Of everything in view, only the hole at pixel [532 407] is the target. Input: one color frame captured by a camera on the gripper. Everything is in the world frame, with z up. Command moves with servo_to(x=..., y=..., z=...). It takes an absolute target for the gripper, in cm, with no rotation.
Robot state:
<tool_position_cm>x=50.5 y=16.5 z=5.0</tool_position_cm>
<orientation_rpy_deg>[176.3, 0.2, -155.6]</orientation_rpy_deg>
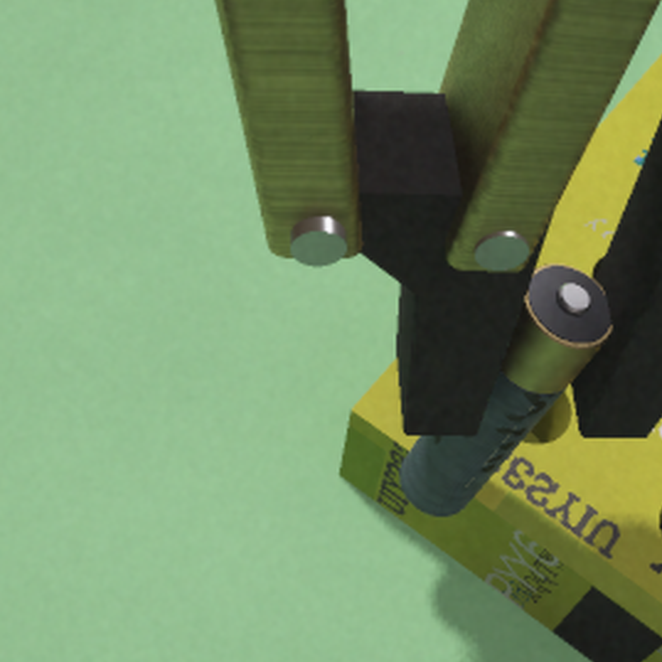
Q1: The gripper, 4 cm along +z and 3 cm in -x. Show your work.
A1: Now at x=50.5 y=16.5 z=5.0
Move by x=-3.0 y=0.0 z=4.0
x: 50.5 - 3.0 = 47.5
y: 16.5 + 0.0 = 16.5
z: 5.0 + 4.0 = 9.0
=> servo_to(x=47.5, y=16.5, z=9.0)
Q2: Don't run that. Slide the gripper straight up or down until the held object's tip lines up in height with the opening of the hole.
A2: servo_to(x=50.5, y=16.5, z=4.9)
